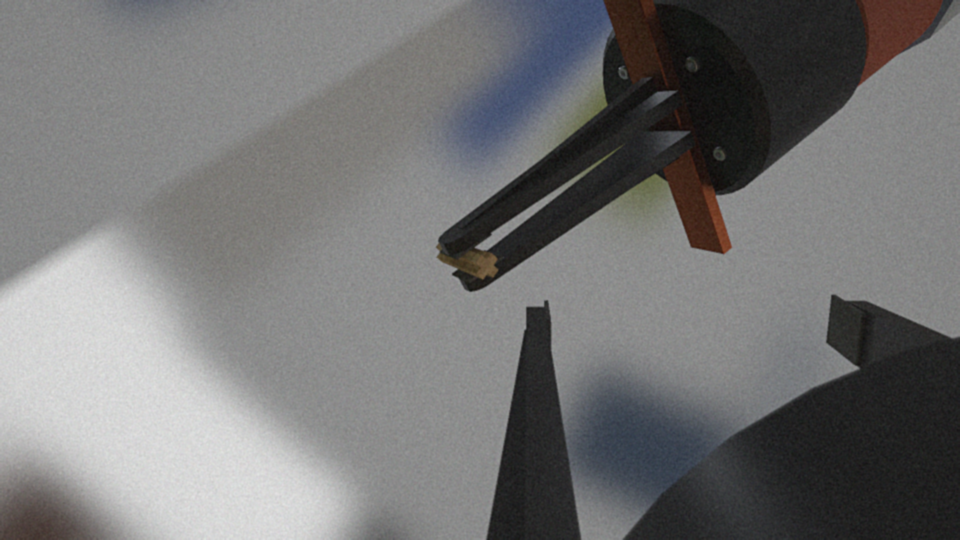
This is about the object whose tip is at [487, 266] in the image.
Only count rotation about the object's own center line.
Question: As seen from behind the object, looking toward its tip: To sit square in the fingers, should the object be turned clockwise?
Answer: no
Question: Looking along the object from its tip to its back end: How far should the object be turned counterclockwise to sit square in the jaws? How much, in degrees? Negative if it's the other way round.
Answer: -20
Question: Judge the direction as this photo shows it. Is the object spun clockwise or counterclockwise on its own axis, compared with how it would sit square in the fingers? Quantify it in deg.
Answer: 20 degrees counterclockwise
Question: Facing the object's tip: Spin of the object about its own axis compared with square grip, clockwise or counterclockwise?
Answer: counterclockwise
